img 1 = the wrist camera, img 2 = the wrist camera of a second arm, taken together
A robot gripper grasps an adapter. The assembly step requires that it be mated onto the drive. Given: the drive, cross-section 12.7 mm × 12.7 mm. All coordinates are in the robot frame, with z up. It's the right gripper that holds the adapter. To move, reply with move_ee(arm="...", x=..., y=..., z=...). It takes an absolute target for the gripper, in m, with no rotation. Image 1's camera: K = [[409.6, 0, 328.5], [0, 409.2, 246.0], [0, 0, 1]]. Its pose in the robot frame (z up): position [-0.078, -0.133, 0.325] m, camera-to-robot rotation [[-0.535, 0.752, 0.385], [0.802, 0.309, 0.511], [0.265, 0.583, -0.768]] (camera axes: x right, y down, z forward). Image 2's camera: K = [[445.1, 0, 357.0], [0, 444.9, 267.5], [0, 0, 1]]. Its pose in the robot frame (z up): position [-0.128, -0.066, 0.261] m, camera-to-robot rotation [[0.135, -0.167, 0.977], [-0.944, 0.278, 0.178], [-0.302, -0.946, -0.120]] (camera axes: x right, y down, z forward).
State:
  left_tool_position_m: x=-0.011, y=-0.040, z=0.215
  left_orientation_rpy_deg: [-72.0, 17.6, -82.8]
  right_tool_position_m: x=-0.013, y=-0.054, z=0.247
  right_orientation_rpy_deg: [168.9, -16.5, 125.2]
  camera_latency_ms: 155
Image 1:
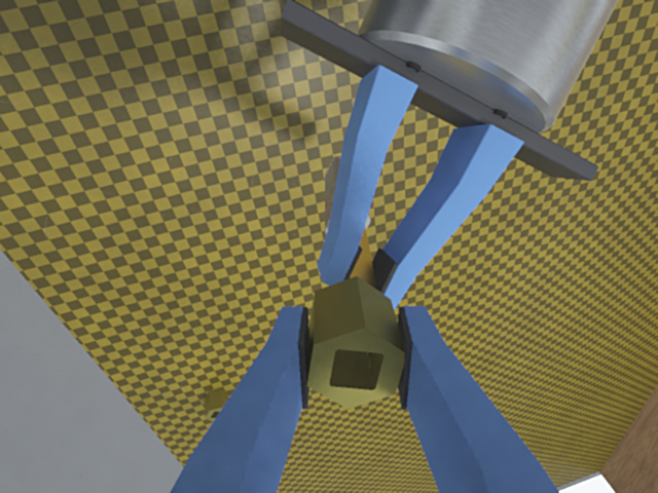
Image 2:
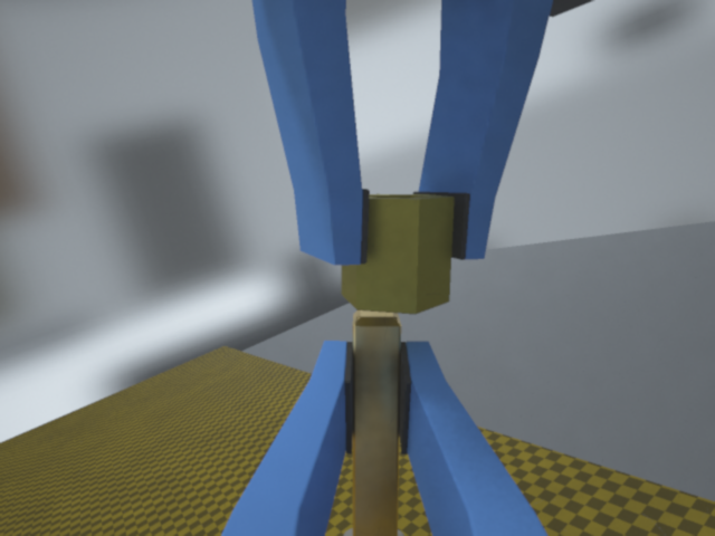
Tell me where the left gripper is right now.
x=-0.011, y=-0.040, z=0.215
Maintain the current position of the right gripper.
move_ee(arm="right", x=-0.013, y=-0.054, z=0.247)
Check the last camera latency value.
155 ms
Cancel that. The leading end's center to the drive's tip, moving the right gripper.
move_ee(arm="right", x=-0.012, y=-0.048, z=0.244)
